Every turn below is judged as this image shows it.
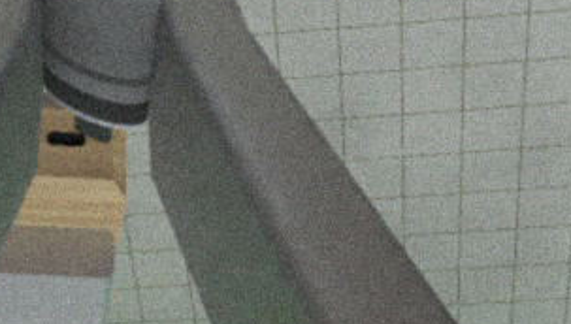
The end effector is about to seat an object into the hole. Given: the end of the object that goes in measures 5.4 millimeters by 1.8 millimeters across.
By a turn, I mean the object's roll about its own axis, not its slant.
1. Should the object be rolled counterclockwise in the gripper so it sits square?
Yes
